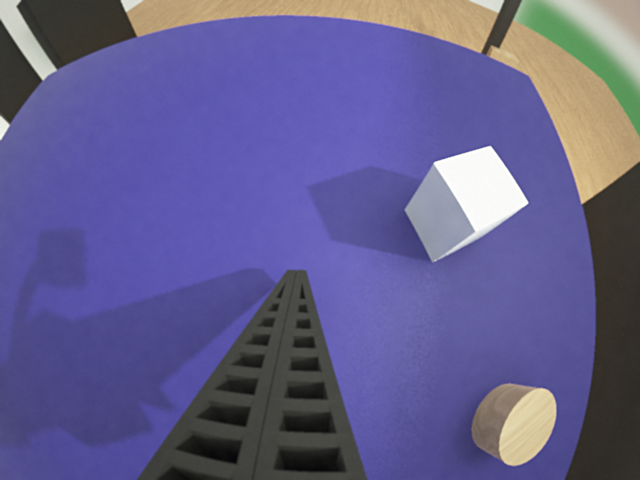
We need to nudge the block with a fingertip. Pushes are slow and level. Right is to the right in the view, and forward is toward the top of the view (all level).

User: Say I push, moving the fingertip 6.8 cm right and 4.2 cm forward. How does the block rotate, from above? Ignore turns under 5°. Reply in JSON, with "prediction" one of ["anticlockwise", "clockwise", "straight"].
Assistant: {"prediction": "clockwise"}

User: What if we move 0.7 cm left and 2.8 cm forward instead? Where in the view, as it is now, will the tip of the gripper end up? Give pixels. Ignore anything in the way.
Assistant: (283, 218)
